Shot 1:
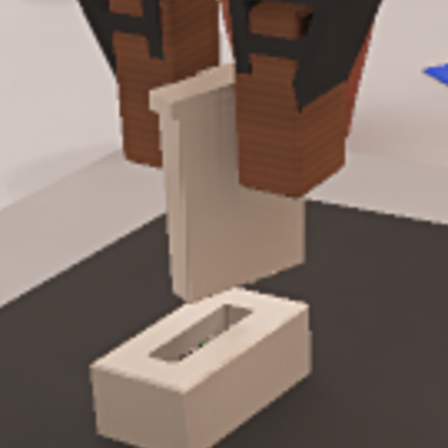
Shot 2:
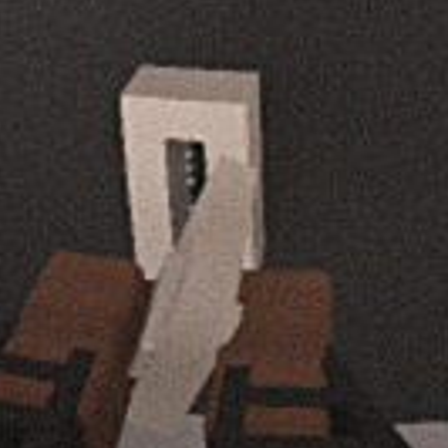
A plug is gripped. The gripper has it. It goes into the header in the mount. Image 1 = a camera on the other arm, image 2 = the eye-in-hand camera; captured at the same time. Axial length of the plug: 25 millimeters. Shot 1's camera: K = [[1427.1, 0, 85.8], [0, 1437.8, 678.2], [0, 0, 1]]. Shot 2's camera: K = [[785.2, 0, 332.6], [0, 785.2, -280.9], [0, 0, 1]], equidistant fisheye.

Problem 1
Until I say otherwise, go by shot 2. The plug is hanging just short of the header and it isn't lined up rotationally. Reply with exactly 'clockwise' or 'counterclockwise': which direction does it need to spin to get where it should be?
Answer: counterclockwise

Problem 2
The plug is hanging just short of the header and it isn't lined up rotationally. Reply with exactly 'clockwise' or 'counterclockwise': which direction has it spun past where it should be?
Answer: clockwise

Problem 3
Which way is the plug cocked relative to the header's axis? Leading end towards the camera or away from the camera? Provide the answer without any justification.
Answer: Towards

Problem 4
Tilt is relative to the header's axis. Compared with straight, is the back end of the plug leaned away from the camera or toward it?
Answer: Away from the camera

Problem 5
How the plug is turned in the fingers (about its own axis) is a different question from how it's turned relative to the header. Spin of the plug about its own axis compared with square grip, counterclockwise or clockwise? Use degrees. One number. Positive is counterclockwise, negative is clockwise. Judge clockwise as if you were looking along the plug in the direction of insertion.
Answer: -23

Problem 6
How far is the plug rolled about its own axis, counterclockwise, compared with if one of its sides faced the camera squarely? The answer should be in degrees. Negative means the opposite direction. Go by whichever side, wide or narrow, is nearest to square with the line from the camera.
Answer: -9

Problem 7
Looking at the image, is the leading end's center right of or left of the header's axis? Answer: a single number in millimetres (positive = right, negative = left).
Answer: 3.2

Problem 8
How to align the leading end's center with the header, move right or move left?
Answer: Left

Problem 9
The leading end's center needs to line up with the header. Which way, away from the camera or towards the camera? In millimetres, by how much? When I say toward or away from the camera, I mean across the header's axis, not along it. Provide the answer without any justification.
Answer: Away, 4.0 mm

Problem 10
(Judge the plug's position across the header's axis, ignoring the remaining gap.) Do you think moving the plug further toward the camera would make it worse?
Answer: Yes

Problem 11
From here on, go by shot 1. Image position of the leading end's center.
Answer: x=238, y=278

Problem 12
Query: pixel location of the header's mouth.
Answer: x=201, y=332

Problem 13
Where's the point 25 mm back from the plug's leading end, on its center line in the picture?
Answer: x=229, y=75

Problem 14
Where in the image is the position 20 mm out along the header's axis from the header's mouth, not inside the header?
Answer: x=192, y=178

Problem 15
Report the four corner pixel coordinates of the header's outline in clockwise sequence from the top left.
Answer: x=145, y=356, x=225, y=303, x=256, y=310, x=175, y=364

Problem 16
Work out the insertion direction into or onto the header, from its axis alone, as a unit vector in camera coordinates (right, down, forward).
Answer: [0.11, 0.78, 0.62]

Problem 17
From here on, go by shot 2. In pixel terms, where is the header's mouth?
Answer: x=188, y=200

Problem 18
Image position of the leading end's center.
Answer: x=213, y=216

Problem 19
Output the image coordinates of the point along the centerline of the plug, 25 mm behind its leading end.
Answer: x=174, y=375

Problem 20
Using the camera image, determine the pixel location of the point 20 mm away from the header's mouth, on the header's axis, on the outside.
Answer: x=148, y=298

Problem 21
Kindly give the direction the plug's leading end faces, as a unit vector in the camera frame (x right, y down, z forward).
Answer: [0.00, 0.00, 1.00]

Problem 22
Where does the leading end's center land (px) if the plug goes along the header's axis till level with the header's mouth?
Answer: x=223, y=185

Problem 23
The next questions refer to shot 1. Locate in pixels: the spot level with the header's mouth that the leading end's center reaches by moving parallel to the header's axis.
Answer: x=241, y=331
